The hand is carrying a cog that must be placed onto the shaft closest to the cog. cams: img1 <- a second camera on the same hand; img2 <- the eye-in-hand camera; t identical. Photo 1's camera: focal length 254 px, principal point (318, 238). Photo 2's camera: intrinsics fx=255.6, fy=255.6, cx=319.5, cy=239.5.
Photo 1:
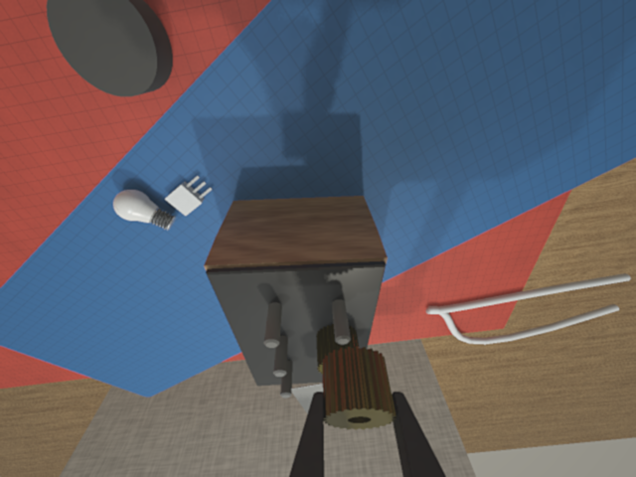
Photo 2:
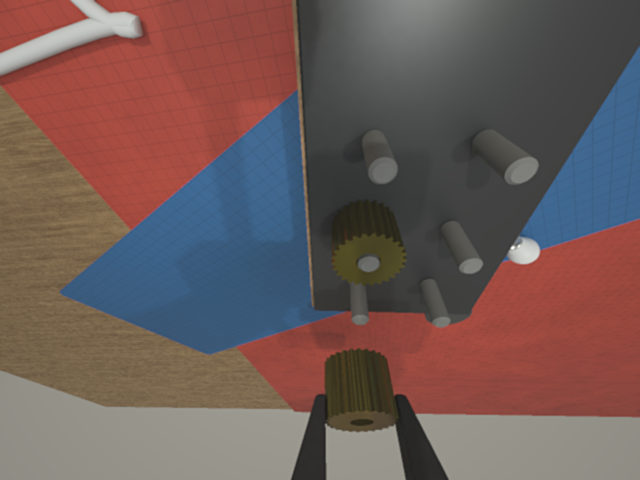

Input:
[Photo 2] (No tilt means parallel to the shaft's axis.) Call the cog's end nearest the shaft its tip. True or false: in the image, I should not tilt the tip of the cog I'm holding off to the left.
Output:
True
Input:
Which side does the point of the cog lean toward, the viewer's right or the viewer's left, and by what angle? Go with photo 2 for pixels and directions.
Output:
The viewer's left, 2°
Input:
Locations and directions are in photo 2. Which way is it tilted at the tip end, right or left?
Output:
left
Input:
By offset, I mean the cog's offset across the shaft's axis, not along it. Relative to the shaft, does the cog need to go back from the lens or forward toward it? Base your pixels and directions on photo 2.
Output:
Forward toward the lens, 9 mm.
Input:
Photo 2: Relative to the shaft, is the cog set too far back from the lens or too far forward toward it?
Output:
Too far back from the lens, 9 mm.
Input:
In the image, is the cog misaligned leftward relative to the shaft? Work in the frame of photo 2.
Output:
Yes
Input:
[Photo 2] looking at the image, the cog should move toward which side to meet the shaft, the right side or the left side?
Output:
the right side
